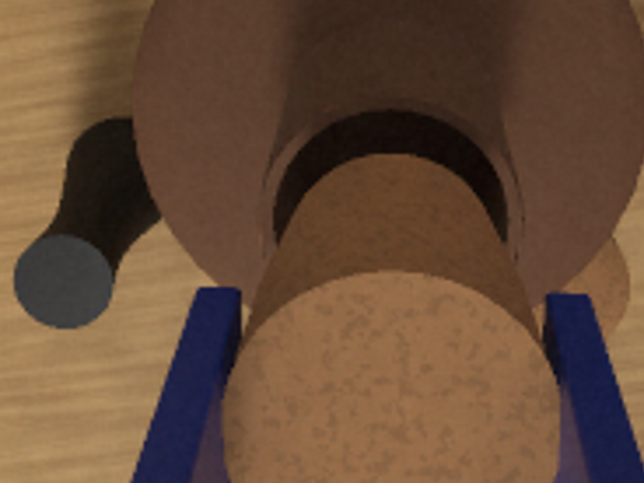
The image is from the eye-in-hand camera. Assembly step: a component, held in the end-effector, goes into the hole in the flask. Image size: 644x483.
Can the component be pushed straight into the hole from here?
Yes. It's lined up and straight, so slide it straight in.
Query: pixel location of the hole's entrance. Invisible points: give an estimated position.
[390, 221]
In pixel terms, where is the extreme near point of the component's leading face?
[391, 153]
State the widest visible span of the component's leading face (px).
209 px
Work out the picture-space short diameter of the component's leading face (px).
194 px
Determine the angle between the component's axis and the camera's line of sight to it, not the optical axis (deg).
26°
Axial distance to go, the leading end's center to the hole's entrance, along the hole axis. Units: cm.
0.86 cm
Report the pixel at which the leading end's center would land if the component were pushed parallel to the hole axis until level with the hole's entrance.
[390, 221]
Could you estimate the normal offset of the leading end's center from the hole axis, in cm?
0.01 cm
